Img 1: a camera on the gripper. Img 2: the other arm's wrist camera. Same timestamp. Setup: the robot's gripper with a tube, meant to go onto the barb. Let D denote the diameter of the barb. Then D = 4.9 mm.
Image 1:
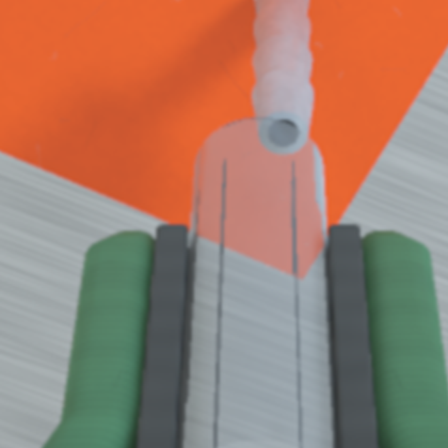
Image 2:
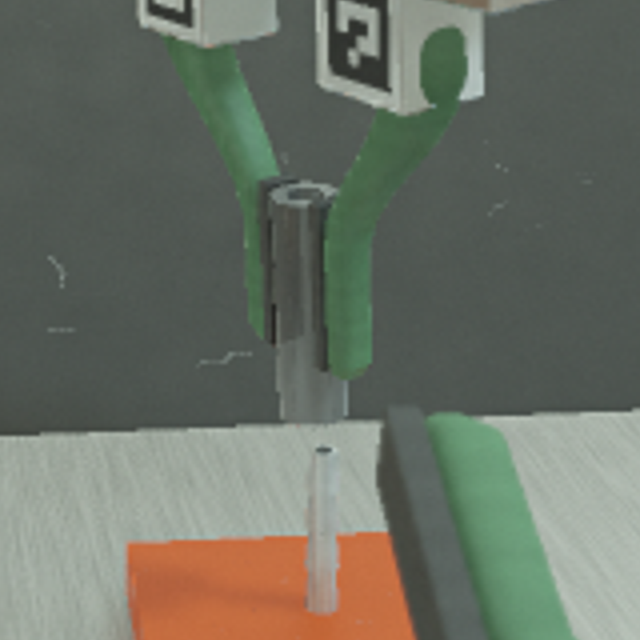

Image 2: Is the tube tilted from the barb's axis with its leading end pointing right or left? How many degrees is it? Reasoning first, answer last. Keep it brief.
Leading end at (314,415)
30 mm back along its center line: (305,212)
If it were straight, that would be at (316,209)
The difference has a component of 10.8 px left
At about 7.44 px/mm, that's 10.8 / 7.44 = 1.5 mm
Its back end leans asin(1.5 / 30) = 3° that way, so its leading end points right
Final answer: Right, 3 degrees
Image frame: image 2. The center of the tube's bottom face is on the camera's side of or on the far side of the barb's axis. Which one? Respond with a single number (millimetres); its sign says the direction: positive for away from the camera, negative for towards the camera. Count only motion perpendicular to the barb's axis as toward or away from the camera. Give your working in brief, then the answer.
Image 2: leading end at (314,415), barb at (323,450)
Image 1: leading end at (258,169), barb at (283,133)
Let g be the gap along the axis, d the offset away from image 2's camera, and s the offset to the right in image 2
s ≈ -1.3 mm
In image 2 it looks 4.8 mm out along the axis: 0.91 g + 0.41 d = 4.8
In image 1 it looks -1.8 mm across the axis (right is positive): -0.79 d + 0.62 s = -1.8
Solving: g = 4.7 mm, d = 1.3 mm
Final answer: 1.3
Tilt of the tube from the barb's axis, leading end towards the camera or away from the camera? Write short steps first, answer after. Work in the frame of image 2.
Leading end at (314,415)
30 mm back along its center line: (305,212)
If it were straight, that would be at (316,209)
The difference has a component of 2.8 px towards the camera
At about 2.22 px/mm, that's 2.8 / 2.22 = 1.3 mm
Its back end leans asin(1.3 / 30) = 2° that way, so its leading end points away from the camera
Final answer: Away
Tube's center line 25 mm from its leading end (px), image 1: (257,408)
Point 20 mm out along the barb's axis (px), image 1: (285,288)
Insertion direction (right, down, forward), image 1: [-0.02, -0.42, 0.91]
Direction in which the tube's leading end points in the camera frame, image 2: [0.07, 0.95, 0.29]
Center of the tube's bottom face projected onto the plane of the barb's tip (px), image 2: (313,446)
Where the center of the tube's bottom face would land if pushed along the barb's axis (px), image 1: (259,136)
